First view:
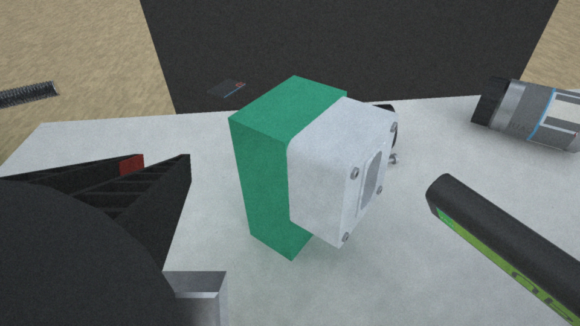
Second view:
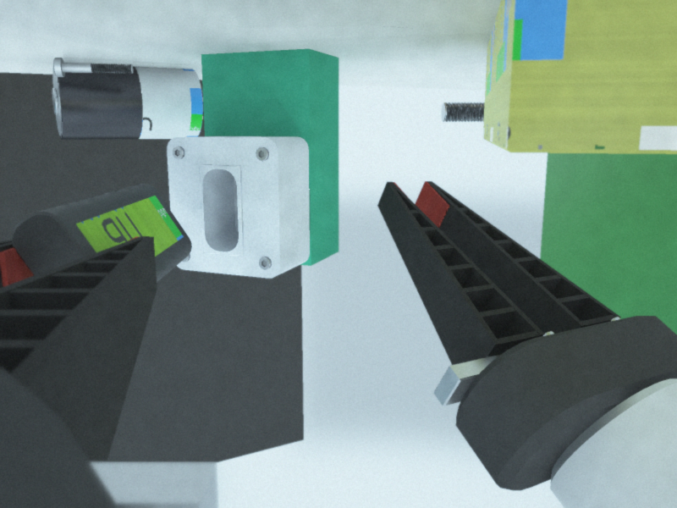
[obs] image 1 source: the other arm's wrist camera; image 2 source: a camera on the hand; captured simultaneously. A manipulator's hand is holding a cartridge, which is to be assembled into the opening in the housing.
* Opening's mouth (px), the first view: (371, 181)
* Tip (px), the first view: (438, 194)
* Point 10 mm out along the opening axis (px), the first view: (393, 191)
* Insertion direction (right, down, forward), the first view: [-0.80, -0.38, 0.47]
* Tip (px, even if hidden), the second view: (158, 224)
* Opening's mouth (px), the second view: (220, 210)
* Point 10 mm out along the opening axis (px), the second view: (204, 214)
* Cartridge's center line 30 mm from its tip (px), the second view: (125, 241)
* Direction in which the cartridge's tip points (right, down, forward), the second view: [0.00, -0.20, 0.98]
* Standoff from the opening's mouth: 25.1 mm
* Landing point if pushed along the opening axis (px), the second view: (202, 214)
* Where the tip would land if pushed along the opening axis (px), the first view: (379, 169)
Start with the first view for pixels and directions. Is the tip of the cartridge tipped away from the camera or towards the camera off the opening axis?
Away
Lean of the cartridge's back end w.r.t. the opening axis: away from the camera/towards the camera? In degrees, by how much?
Towards, 16 deg
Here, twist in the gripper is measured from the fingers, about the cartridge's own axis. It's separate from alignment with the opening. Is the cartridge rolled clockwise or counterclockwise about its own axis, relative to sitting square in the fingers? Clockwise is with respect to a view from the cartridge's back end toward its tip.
Counterclockwise
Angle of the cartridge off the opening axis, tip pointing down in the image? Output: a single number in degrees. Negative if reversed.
-15
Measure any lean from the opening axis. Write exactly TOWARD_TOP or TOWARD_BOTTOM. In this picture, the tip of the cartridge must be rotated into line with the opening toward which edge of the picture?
TOWARD_BOTTOM
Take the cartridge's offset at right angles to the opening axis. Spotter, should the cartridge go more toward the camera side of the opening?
Yes
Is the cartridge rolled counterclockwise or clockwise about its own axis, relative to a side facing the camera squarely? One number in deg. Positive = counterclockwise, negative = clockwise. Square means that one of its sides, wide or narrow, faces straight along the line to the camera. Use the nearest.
-13
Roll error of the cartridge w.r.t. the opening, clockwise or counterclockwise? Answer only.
Counterclockwise
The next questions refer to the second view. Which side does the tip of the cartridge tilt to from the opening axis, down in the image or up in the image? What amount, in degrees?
Up, 5 deg
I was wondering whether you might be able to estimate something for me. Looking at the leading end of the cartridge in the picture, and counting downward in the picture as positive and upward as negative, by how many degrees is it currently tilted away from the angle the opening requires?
-5°
